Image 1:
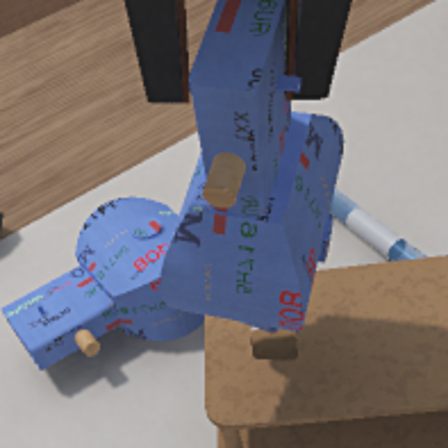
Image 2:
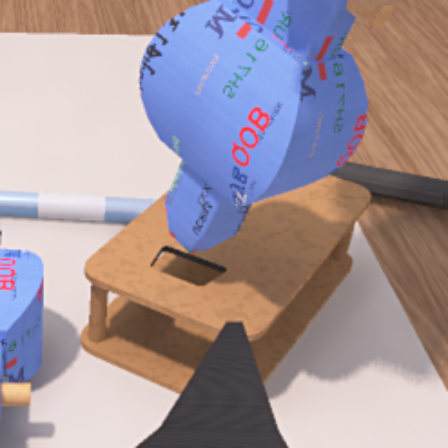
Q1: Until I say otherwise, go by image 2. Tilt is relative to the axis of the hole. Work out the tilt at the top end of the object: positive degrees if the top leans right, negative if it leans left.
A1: +13.7°
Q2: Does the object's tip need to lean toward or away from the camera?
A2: It needs to lean toward the camera.
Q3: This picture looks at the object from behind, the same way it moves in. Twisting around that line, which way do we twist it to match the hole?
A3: Counterclockwise.
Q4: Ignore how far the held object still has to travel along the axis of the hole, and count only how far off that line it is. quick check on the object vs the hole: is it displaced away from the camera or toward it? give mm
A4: toward the camera, 1.6 mm
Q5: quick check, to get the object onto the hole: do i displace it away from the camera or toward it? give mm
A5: away from the camera, 1.6 mm
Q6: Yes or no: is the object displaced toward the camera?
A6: Yes
